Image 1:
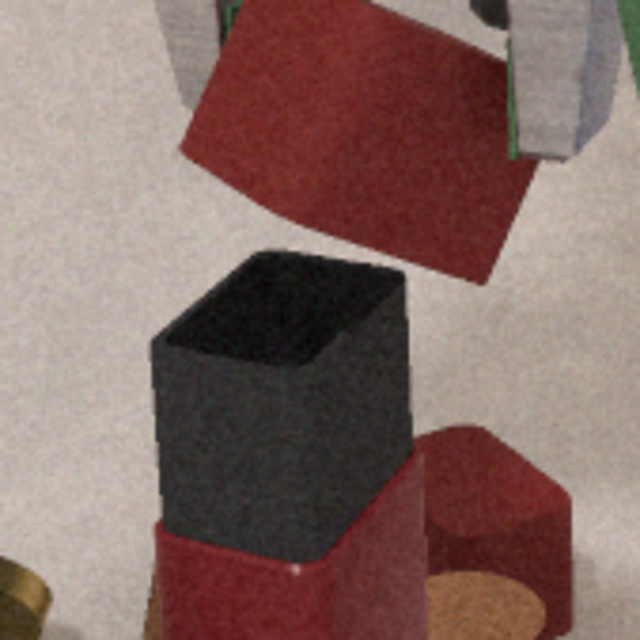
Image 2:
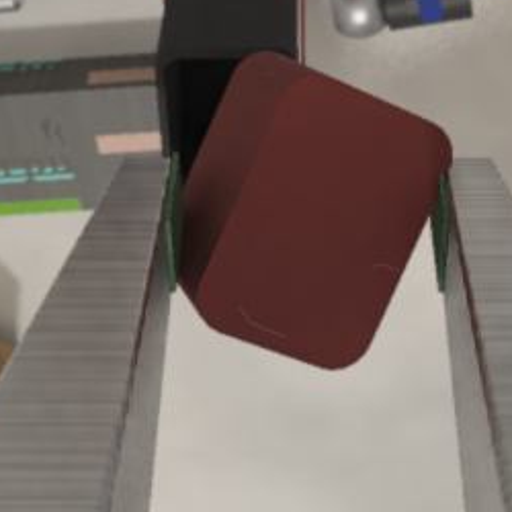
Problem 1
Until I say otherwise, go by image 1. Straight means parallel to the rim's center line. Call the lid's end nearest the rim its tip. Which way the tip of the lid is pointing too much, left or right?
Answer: It points too much to the left.

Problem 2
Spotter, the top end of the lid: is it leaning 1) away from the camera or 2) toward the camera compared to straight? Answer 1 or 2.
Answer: 1

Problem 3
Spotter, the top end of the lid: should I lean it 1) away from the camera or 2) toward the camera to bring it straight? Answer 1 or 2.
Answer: 2

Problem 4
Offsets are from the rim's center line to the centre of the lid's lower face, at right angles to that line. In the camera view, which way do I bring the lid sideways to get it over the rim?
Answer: To the left

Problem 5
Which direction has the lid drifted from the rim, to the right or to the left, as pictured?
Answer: It has drifted to the right.

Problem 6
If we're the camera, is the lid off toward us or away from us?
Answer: toward us

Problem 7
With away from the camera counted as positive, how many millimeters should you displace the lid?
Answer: 3.3 mm

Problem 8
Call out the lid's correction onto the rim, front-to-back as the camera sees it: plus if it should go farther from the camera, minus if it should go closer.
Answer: +3.3 mm
